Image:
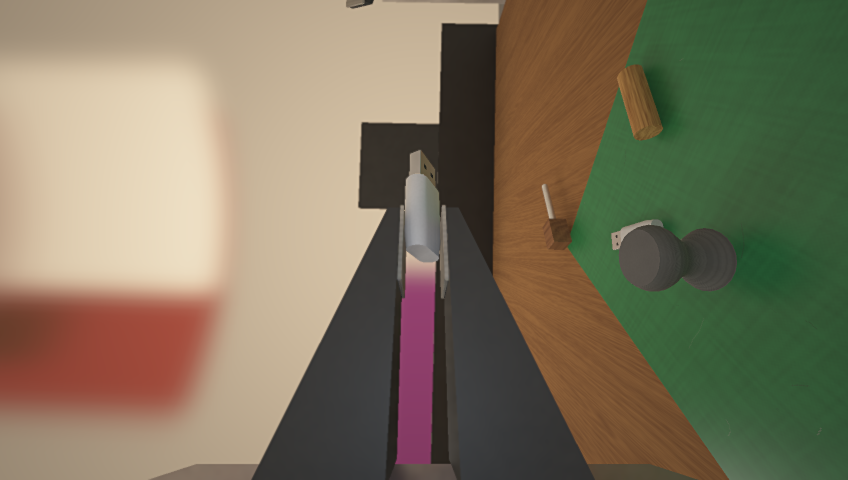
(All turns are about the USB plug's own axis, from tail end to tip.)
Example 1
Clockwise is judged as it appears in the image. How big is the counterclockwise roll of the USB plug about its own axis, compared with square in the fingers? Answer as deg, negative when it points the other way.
28
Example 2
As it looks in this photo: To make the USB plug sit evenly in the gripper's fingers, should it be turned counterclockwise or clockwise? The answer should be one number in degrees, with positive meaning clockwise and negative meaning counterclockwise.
28
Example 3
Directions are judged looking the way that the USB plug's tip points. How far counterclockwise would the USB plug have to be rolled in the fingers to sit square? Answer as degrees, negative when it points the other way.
-28
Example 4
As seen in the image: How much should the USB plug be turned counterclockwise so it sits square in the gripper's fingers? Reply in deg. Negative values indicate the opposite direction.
-28
